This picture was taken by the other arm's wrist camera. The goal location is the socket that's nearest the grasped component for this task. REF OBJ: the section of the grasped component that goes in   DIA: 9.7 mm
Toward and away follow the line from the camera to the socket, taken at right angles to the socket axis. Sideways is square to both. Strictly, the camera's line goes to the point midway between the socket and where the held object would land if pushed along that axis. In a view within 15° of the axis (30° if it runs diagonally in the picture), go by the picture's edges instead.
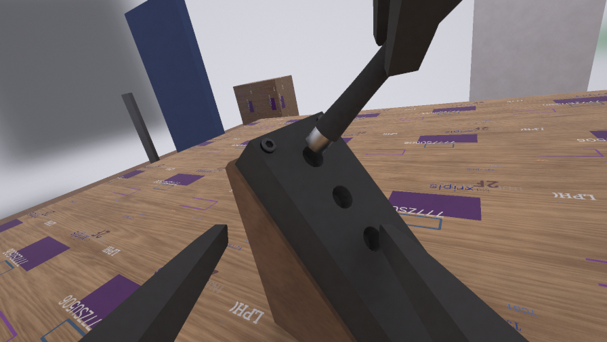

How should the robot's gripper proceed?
Swing the grasped component's back end 5° down in the image and 19° closer to the camera, pivoting on its tip. Shift the grasped component 3.0 mm down in the image and 2.8 mm farther from the camera. Then push it straight in.
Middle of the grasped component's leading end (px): (314, 146)
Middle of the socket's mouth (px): (313, 156)
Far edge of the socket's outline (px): (319, 150)
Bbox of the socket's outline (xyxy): [303, 145, 323, 167]
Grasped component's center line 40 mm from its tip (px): (380, 67)
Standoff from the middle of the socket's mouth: 7.3 mm
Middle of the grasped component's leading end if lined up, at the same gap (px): (322, 148)
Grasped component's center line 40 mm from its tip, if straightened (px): (380, 81)
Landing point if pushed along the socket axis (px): (305, 154)
